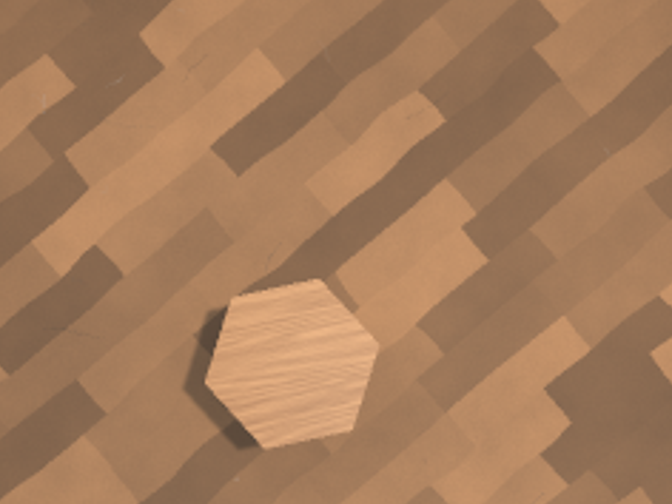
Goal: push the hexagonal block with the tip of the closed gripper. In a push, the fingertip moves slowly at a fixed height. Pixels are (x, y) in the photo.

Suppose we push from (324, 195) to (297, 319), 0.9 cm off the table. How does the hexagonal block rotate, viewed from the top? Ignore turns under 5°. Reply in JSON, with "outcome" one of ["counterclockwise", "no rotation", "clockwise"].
{"outcome": "no rotation"}
